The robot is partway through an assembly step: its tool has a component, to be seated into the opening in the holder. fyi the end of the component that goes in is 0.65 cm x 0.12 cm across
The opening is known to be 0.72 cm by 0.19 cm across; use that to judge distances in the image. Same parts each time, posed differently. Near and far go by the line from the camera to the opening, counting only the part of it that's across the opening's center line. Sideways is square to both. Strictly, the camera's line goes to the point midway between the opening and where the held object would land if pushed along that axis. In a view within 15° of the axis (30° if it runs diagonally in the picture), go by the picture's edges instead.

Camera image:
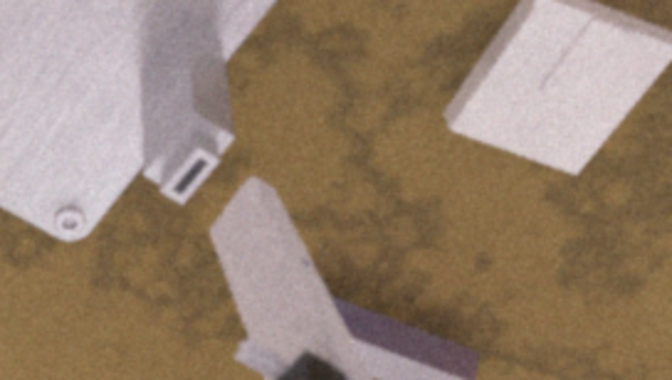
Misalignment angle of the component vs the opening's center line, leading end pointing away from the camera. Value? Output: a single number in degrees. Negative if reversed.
9
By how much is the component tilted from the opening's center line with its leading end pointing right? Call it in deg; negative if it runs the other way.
-7
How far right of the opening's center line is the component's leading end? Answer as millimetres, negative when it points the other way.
6.7
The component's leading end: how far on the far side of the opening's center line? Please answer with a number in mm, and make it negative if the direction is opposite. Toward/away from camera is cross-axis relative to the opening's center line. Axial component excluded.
-1.6
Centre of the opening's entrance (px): (190, 176)

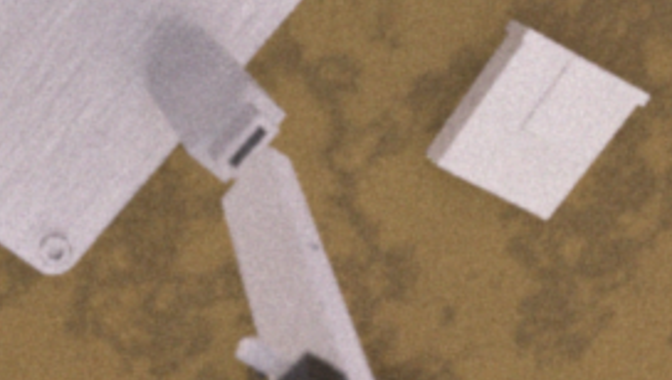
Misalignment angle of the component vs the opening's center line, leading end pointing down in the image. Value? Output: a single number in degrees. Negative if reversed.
-6
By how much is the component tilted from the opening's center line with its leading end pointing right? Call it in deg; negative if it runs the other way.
6
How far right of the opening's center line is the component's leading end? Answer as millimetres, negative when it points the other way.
-0.8
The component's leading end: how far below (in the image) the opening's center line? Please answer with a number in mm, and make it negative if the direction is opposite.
1.0
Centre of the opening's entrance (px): (247, 147)

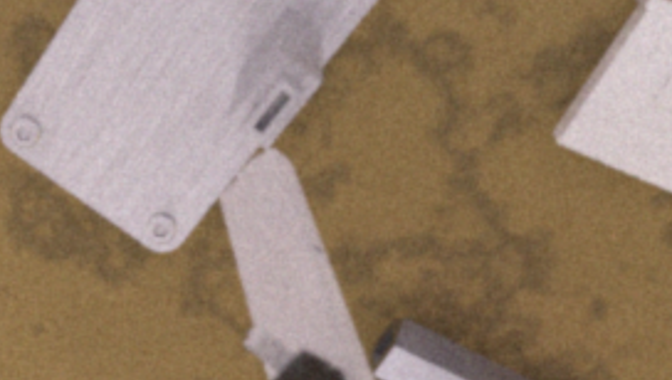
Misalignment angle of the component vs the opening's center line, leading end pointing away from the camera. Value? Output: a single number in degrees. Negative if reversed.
-8
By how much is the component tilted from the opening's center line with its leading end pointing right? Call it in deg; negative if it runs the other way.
-12
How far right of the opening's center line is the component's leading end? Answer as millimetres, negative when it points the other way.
-2.1
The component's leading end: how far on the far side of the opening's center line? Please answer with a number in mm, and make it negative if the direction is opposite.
3.4
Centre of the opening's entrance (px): (271, 112)

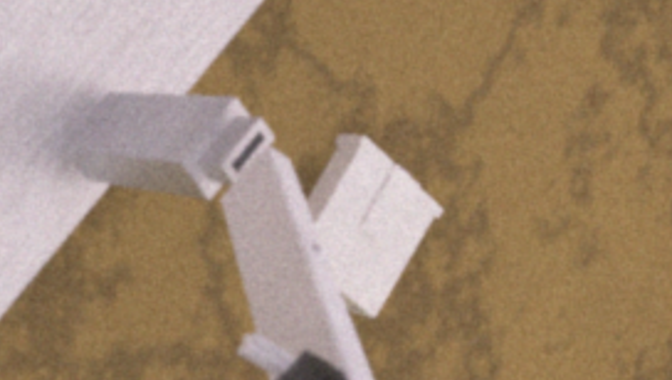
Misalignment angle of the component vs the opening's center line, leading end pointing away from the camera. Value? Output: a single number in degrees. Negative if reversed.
26
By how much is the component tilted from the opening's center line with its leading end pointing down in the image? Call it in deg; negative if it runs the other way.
-24
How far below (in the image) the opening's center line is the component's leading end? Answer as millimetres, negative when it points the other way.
2.0
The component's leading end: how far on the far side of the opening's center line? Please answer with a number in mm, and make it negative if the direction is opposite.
-1.6
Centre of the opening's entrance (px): (248, 151)

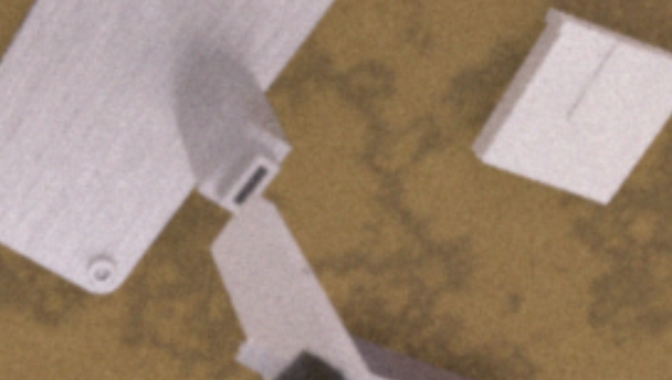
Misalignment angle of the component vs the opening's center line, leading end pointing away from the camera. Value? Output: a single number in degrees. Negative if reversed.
3
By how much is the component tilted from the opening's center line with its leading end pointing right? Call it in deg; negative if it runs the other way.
-2
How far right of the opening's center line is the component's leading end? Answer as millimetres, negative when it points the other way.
-3.6
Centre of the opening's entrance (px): (250, 185)

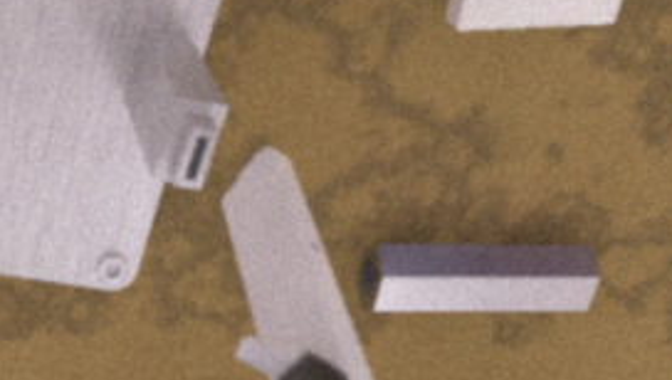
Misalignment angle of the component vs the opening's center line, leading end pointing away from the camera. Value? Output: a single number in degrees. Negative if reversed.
-1
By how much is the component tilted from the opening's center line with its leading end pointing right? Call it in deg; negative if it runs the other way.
4
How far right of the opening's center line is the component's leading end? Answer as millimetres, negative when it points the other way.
6.6
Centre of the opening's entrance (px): (196, 158)

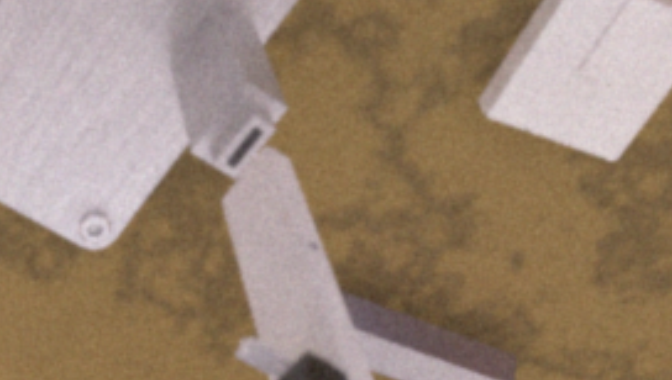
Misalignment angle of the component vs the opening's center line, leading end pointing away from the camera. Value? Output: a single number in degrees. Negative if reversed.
0
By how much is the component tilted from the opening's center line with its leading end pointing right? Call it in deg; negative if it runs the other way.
0
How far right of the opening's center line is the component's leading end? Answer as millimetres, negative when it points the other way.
0.0
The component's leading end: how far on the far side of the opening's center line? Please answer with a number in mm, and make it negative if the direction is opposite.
0.0
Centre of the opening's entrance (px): (244, 147)
